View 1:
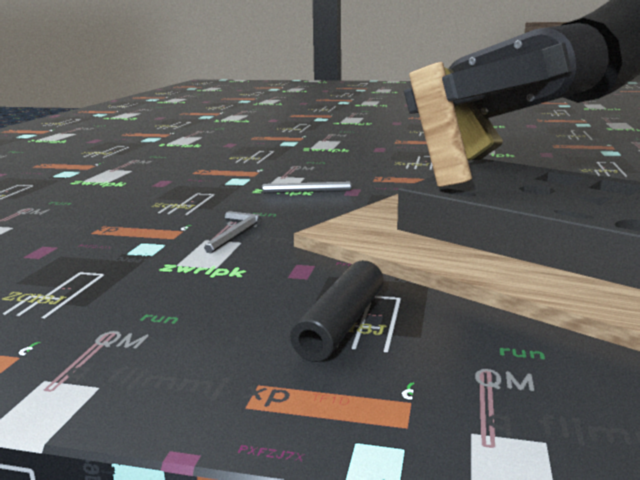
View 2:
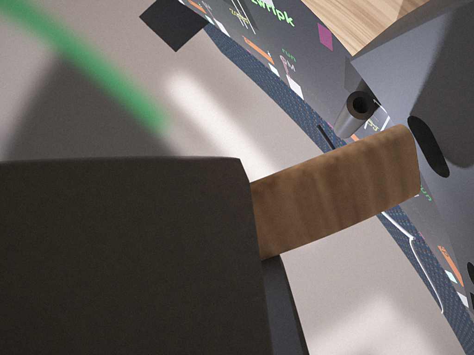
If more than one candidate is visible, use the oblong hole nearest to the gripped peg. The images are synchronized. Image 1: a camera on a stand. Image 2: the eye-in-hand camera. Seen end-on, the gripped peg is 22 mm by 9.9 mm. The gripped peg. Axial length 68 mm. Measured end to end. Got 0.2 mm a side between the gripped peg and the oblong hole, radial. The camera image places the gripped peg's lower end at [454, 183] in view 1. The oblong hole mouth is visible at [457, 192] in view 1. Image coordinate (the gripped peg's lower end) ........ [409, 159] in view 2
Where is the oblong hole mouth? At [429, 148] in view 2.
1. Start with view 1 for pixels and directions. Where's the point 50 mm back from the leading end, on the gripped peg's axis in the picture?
[433, 98]
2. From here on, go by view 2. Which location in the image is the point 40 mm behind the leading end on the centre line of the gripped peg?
[284, 212]
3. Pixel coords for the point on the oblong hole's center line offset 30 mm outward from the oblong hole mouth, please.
[356, 218]
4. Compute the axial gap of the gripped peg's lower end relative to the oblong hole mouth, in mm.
6.3 mm
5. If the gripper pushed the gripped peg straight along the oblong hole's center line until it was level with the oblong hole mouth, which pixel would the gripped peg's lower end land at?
[422, 146]
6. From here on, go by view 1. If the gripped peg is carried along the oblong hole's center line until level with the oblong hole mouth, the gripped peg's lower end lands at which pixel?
[454, 193]
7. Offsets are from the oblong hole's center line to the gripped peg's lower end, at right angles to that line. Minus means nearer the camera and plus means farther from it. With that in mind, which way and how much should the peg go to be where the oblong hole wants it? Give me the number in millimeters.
+2.7 mm
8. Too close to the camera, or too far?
Too close.
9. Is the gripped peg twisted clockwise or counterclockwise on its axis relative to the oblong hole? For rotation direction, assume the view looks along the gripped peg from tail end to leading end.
Clockwise
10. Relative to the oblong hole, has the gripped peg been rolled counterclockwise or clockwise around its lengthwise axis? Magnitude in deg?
Clockwise, 4.0°
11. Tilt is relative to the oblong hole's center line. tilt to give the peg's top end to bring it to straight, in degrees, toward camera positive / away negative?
+9.3°
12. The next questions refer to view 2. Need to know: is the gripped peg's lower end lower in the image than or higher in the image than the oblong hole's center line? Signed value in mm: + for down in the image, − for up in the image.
-1.9
